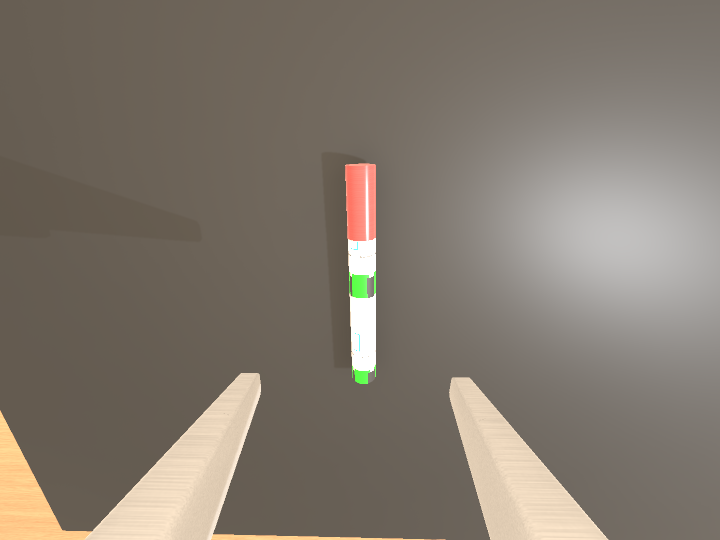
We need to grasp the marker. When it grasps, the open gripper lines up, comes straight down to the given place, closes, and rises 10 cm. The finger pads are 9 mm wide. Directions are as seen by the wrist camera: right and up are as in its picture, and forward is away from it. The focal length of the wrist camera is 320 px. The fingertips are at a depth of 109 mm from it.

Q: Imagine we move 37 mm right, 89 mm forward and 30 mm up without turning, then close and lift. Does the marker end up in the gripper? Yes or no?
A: No
